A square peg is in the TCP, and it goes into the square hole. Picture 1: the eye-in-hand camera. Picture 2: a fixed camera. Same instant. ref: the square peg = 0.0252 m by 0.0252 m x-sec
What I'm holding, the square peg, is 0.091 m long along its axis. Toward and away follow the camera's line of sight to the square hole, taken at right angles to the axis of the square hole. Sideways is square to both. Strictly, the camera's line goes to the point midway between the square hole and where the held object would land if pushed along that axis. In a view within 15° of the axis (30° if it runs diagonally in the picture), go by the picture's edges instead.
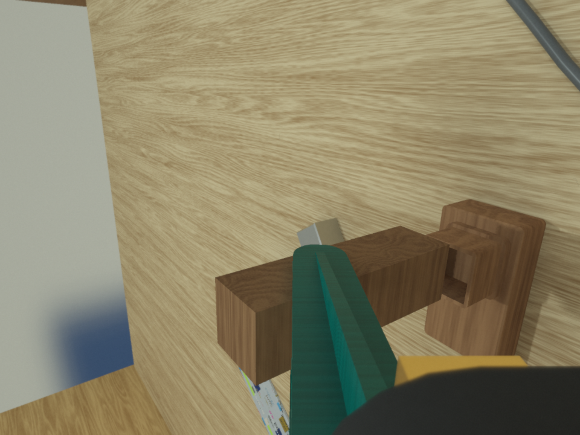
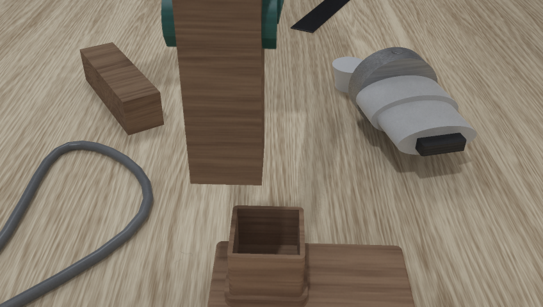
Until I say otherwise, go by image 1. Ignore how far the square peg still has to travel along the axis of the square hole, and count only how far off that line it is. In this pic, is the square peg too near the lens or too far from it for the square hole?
Too near
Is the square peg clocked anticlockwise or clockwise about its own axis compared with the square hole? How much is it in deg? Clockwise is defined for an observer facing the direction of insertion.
0°
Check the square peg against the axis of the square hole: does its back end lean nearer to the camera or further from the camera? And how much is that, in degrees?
0°
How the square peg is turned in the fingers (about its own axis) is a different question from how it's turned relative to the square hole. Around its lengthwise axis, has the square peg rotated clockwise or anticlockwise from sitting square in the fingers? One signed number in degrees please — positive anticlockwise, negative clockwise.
0
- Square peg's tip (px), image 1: [419, 261]
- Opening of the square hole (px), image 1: [444, 270]
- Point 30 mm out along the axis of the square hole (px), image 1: [404, 287]
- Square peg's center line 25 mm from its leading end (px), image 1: [380, 276]
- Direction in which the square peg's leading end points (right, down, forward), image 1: [0.81, -0.17, 0.56]
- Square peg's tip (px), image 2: [229, 163]
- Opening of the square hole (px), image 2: [267, 230]
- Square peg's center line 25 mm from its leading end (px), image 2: [226, 105]
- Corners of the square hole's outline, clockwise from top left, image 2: [237, 208], [299, 209], [300, 255], [232, 253]
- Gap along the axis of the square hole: 28.6 mm
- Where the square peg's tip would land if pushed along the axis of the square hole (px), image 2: [231, 220]
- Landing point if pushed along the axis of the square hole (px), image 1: [458, 247]
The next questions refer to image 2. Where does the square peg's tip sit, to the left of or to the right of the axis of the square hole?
Left
